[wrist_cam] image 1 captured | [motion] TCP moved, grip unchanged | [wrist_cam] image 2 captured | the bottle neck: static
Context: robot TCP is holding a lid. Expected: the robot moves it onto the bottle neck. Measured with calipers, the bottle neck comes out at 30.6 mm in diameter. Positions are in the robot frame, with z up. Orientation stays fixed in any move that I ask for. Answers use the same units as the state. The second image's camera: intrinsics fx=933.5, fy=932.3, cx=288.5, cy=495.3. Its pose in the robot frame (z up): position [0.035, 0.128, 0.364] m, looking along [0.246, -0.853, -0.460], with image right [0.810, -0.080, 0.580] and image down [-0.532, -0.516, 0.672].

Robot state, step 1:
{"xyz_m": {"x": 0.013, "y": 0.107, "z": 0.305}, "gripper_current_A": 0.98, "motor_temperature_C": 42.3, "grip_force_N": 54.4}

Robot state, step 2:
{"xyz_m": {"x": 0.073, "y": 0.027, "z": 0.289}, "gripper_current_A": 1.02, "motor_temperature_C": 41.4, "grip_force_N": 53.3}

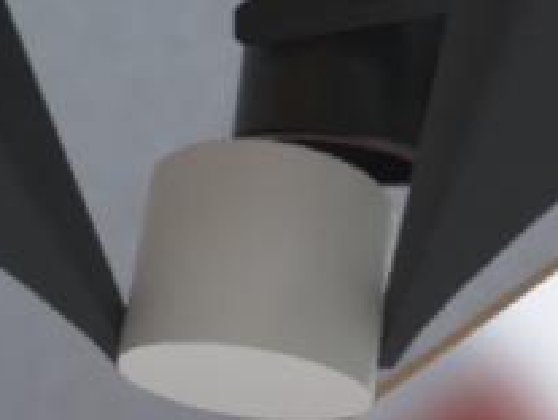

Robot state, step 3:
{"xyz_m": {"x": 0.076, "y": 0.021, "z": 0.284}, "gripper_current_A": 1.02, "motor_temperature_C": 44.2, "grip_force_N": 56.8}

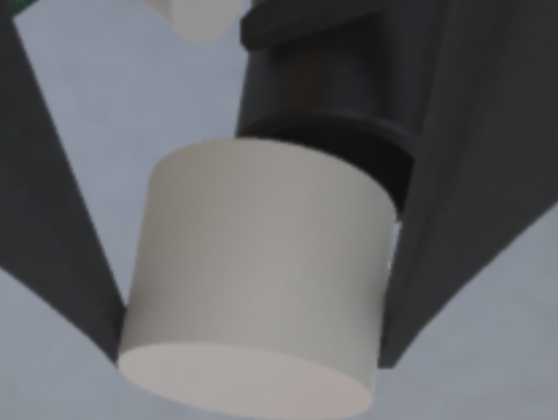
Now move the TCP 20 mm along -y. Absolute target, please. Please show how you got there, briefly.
Now at {"x": 0.076, "y": 0.021, "z": 0.284}
Move by {"x": 0.000, "y": -0.020, "z": 0.000}
x: 0.076 + 0.000 = 0.076
y: 0.021 - 0.020 = 0.001
z: 0.284 + 0.000 = 0.284
Final answer: {"x": 0.076, "y": 0.001, "z": 0.284}

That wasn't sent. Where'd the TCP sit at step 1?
{"x": 0.013, "y": 0.107, "z": 0.305}

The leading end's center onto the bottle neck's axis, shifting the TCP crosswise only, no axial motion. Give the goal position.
{"x": 0.082, "y": 0.017, "z": 0.288}
